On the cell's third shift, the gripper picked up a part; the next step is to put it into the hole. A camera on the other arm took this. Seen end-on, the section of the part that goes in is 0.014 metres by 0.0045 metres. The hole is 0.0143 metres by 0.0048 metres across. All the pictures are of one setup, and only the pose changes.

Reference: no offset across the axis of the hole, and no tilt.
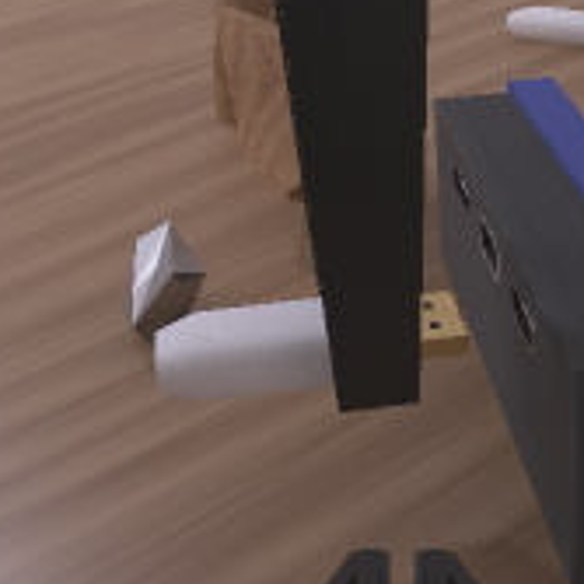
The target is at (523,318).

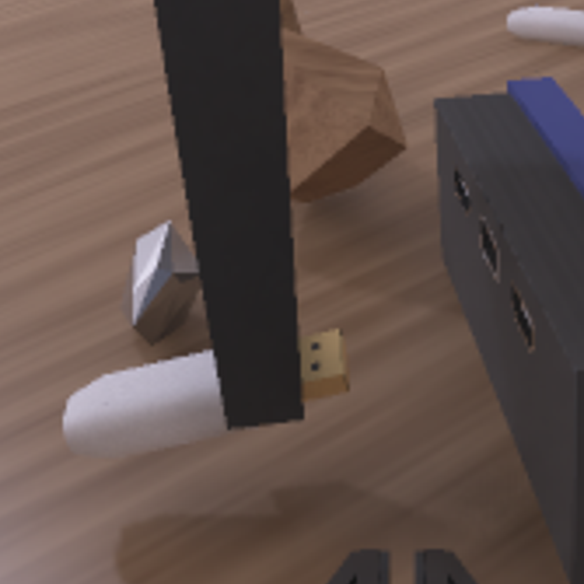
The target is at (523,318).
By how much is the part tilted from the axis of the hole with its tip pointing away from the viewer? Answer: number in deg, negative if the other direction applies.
-7.6

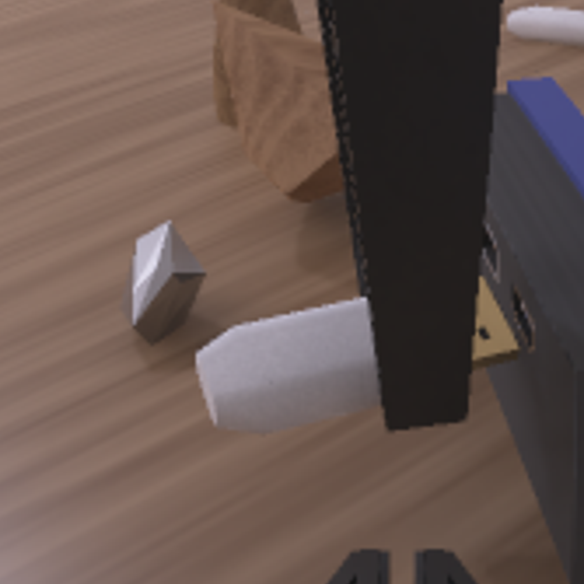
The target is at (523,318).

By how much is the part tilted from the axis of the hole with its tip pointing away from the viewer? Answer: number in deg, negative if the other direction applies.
10.8

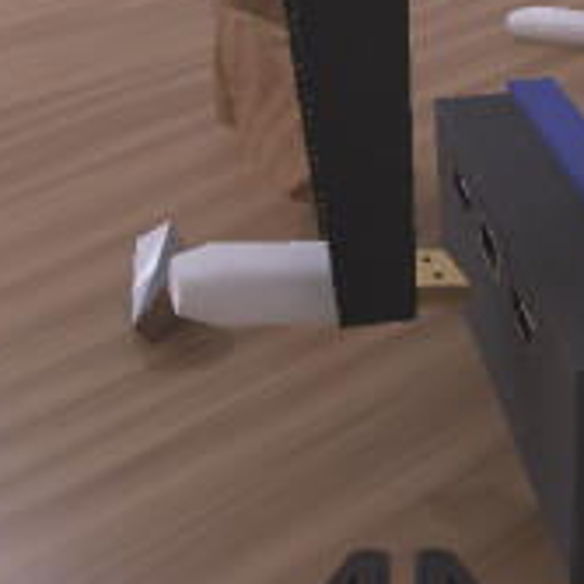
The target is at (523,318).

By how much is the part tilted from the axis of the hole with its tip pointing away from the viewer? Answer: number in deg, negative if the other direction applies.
11.9

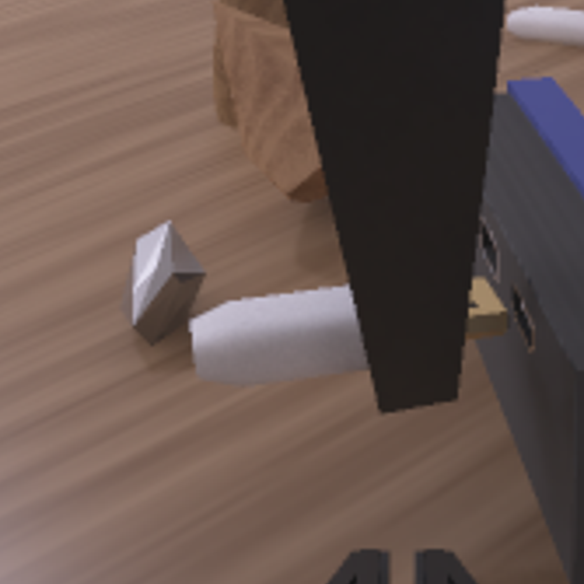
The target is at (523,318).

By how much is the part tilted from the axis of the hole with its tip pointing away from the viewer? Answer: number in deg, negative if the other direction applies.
1.8

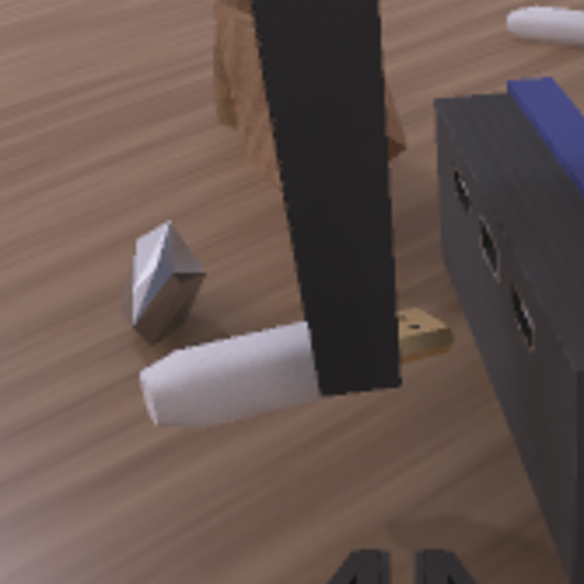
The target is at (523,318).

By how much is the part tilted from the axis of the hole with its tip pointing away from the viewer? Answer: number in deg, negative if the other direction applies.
11.6

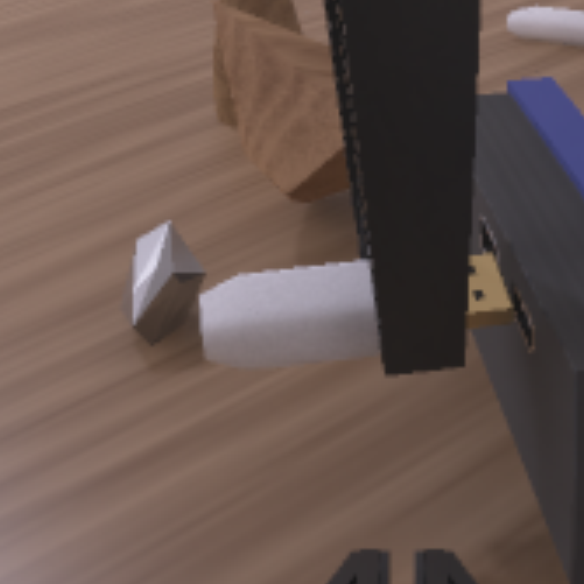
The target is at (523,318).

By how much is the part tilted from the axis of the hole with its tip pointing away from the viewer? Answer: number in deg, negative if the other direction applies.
0.0

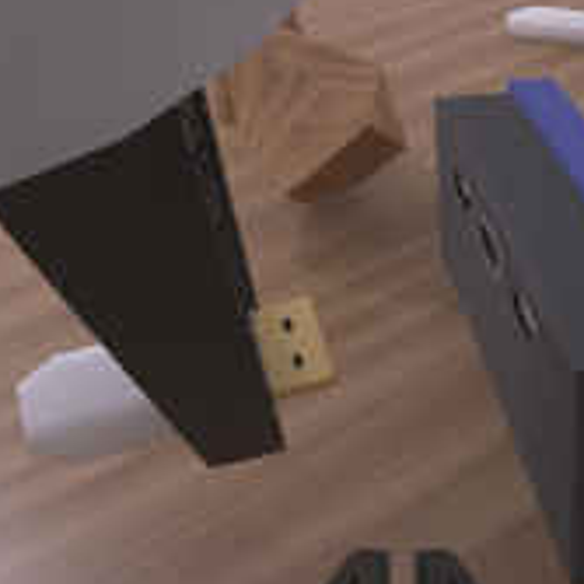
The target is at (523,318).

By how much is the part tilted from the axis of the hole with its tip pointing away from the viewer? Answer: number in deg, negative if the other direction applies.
1.5
